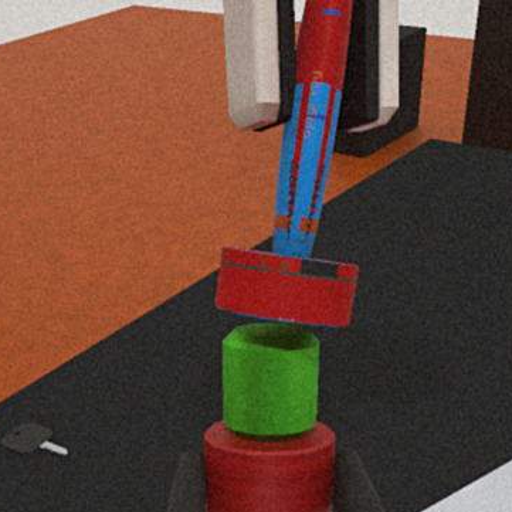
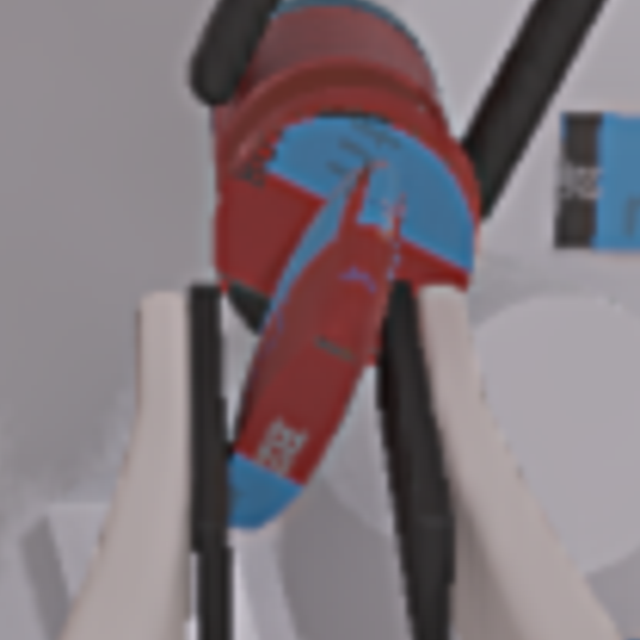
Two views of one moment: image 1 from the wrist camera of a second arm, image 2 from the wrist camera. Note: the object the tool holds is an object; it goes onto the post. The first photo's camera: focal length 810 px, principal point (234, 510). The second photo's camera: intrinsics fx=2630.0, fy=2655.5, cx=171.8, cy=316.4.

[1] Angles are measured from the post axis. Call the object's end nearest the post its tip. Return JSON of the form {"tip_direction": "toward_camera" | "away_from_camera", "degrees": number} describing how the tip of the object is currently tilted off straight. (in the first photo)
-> {"tip_direction": "toward_camera", "degrees": 4.7}
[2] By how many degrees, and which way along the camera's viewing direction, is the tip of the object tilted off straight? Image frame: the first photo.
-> 4.7° toward the camera
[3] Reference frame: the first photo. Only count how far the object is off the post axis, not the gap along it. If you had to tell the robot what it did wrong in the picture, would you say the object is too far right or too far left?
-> I'd say it's too far right.
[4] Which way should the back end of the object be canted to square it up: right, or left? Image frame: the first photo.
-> It should be canted left.
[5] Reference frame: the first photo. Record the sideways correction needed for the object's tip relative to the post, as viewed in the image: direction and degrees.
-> Right, 7.6°
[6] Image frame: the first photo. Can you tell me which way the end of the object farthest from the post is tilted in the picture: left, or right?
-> Right
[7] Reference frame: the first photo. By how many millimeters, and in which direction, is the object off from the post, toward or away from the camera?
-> 3.1 mm toward the camera
